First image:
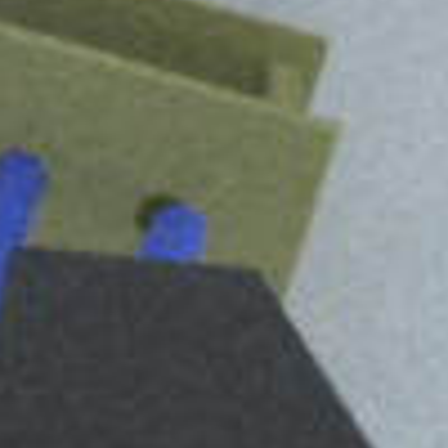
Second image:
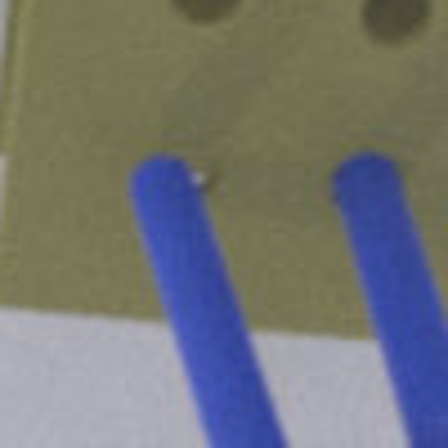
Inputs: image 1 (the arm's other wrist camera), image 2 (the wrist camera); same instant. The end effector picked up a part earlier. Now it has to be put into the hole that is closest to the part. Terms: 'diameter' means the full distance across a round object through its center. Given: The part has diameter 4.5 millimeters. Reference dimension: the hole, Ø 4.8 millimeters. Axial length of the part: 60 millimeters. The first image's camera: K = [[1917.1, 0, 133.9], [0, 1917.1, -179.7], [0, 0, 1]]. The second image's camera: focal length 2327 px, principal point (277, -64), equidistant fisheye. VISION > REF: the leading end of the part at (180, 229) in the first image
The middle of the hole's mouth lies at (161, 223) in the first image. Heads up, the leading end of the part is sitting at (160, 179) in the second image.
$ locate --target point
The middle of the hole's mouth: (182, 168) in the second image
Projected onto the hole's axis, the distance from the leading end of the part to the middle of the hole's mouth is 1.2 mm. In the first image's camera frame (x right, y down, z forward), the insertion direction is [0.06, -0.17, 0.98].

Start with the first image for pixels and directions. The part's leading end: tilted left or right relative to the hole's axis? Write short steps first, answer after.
Leading end at (180, 229)
10 mm back along its center line: (163, 262)
If it were straight, that would be at (175, 277)
The difference has a component of 13.7 px left
At about 12.52 px/mm, that's 13.7 / 12.52 = 1.1 mm
Its rear end leans asin(1.1 / 10) = 6° that way, so its leading end points right
Answer: right

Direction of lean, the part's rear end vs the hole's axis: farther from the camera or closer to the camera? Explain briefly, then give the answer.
Leading end at (180, 229)
10 mm back along its center line: (163, 262)
If it were straight, that would be at (175, 277)
The difference has a component of 12.8 px closer to the camera
At about 11.8 px/mm, that's 12.8 / 11.8 = 1.1 mm
Its rear end leans asin(1.1 / 10) = 6° that way, so its leading end points farther from the camera
Answer: closer

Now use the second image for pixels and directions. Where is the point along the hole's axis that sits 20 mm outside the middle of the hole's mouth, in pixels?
(204, 310)

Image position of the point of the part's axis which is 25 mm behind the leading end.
(232, 398)

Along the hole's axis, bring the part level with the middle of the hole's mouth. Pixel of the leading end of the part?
(159, 171)

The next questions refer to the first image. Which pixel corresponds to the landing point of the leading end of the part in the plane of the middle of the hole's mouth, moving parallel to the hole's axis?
(180, 224)

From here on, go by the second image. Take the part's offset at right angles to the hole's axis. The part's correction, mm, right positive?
1.6 mm

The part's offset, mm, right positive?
-1.6 mm
